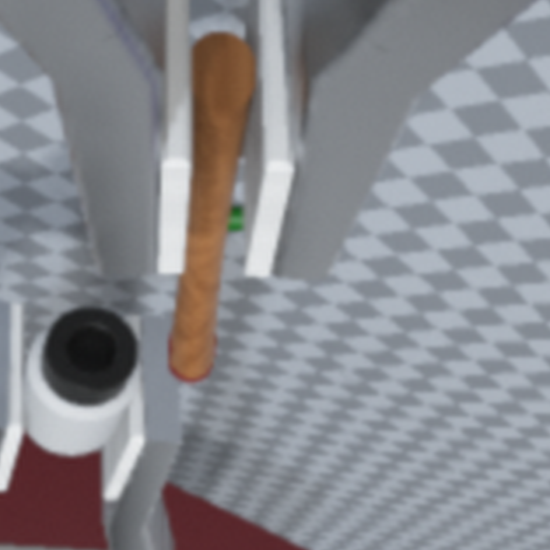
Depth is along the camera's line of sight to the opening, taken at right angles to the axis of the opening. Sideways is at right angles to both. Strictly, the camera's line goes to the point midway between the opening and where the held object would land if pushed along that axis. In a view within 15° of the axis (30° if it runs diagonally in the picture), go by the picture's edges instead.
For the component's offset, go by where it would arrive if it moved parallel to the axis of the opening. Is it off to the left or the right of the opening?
right
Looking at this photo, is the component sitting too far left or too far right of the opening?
It's sitting too far right.
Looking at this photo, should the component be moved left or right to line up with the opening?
It should be moved left.
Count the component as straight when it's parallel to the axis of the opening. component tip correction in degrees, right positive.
-10
